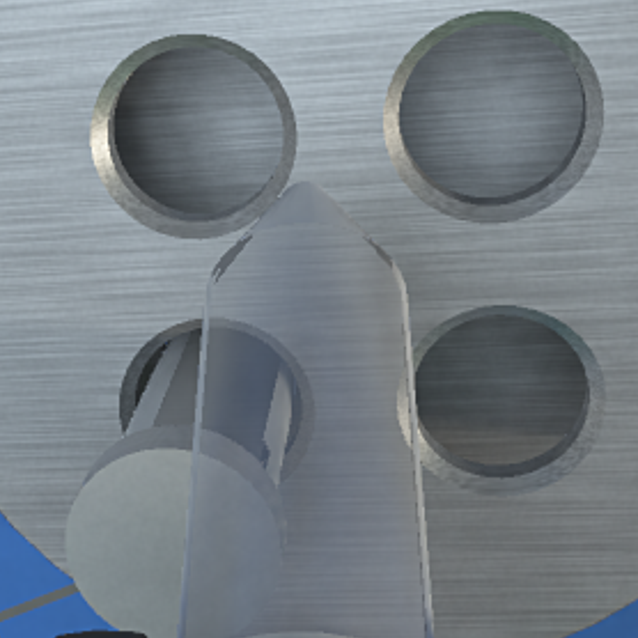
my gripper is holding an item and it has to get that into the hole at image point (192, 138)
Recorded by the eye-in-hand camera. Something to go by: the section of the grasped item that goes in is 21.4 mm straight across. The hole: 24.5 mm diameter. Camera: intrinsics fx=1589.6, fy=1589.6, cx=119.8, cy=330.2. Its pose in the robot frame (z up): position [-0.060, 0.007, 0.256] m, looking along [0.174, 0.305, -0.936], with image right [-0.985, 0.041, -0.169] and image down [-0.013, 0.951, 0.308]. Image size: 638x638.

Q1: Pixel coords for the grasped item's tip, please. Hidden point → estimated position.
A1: (305, 200)

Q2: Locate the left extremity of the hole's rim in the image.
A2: (104, 135)

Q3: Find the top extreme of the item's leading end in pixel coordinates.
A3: (306, 181)

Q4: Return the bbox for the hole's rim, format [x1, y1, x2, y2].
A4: [104, 49, 281, 225]

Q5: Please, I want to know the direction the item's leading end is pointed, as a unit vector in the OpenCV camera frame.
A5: [0.09, -0.63, 0.77]

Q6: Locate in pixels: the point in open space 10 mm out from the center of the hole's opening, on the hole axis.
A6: (182, 153)

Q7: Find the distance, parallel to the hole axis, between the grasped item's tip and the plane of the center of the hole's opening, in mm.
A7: Can't tell exactly from nearly end-on: roughly 14 to 37 mm. A look from the side would settle it.

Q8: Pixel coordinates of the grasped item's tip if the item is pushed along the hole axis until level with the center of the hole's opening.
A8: (320, 143)

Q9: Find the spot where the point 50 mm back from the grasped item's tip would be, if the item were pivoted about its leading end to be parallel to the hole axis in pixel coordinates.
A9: (270, 335)

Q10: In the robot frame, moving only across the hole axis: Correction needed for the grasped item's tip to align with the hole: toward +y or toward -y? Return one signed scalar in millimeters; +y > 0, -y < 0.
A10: -1

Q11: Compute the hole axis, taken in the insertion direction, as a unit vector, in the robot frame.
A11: [0.00, 0.00, -1.00]

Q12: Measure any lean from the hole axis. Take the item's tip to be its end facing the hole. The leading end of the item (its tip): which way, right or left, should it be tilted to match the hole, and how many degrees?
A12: Right, 4°

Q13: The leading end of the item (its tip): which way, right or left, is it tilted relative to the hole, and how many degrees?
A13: Left, 4°

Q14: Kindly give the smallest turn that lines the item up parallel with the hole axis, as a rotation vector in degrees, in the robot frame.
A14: [21, 3, 0]

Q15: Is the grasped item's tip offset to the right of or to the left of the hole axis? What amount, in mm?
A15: Right, 17 mm

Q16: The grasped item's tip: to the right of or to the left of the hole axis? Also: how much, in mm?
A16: Right, 17 mm

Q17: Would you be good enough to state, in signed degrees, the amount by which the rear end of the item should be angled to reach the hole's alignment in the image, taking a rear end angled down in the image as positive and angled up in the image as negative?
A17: -21°

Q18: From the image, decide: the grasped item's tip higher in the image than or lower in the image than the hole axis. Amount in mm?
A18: 0 mm

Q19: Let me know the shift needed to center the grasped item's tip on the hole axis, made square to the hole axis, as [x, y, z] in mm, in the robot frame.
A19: [17.3, -0.8, 0.0]
